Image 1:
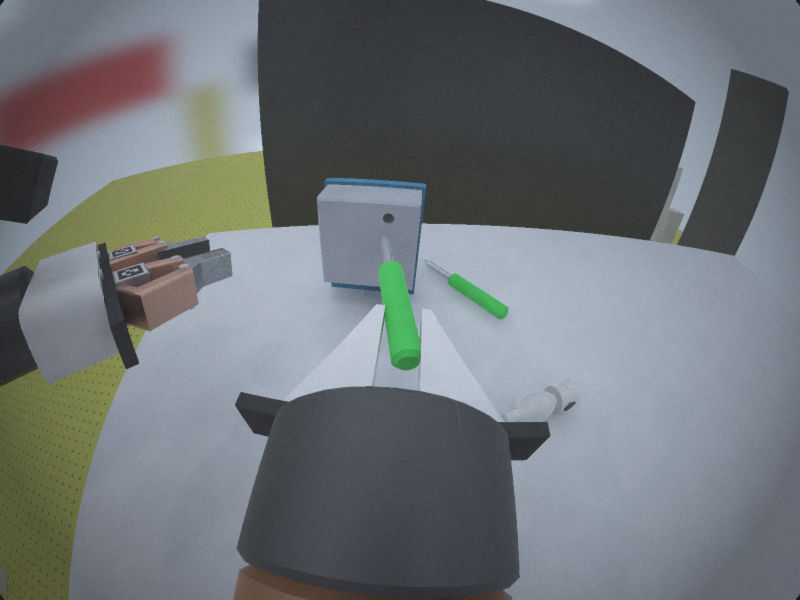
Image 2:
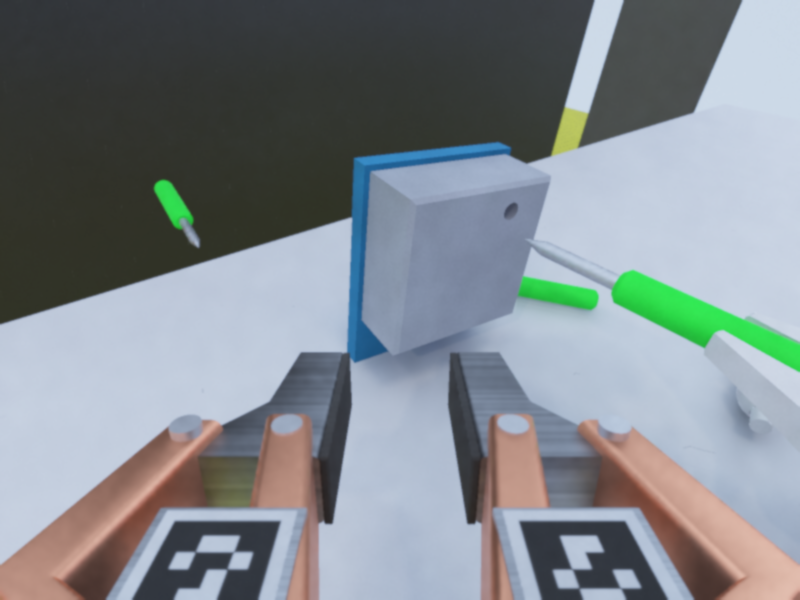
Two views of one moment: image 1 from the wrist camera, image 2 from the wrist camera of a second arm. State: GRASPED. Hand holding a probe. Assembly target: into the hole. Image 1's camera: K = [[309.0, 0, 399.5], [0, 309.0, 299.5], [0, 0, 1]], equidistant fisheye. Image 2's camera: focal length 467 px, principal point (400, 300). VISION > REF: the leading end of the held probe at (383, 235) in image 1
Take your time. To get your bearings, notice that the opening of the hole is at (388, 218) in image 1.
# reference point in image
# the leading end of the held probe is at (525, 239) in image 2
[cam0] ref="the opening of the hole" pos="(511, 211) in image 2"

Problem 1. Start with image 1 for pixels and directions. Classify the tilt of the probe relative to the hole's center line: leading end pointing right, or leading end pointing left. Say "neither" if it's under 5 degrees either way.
left
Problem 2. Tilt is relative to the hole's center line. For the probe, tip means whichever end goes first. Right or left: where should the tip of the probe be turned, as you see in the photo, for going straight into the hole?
right
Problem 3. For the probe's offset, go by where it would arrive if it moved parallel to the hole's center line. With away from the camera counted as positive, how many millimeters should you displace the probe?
-6.6 mm
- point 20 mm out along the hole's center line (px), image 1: (385, 232)
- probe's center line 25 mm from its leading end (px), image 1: (387, 256)
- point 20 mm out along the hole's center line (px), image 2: (548, 233)
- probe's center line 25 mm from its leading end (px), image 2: (584, 267)
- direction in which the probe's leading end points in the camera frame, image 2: [-0.69, -0.47, 0.55]
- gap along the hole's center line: 11.5 mm
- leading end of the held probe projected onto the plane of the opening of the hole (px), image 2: (504, 226)
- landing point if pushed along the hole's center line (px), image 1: (385, 227)
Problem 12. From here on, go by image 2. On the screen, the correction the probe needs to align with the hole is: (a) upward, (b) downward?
(a) upward
